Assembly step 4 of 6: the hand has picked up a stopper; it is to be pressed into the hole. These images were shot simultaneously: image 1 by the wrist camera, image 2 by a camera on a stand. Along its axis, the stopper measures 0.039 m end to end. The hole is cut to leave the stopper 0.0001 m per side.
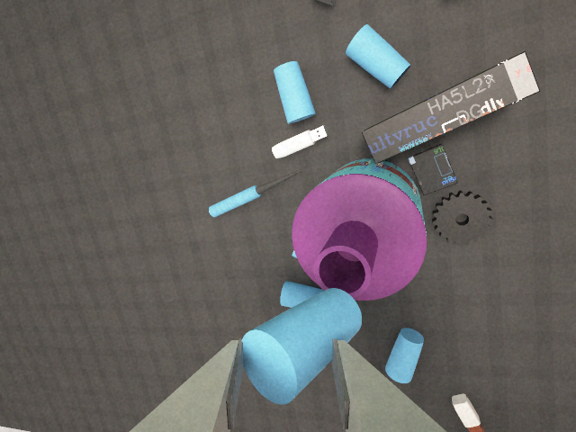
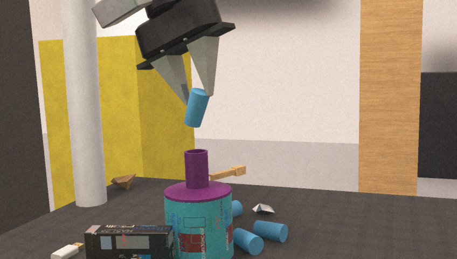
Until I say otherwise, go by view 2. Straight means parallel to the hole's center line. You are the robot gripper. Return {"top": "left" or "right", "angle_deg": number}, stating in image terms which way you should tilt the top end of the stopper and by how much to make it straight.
{"top": "left", "angle_deg": 16}

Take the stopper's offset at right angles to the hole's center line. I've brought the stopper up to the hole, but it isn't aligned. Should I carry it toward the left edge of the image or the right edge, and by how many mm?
The right edge, 2.7 mm

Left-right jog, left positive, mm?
-2.7 mm

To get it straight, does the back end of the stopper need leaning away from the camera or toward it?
Away from the camera

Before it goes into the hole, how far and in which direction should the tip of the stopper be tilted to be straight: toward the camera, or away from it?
14° toward the camera

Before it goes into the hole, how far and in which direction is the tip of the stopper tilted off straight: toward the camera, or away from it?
14° away from the camera

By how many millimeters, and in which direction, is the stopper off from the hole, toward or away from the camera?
3.8 mm away from the camera
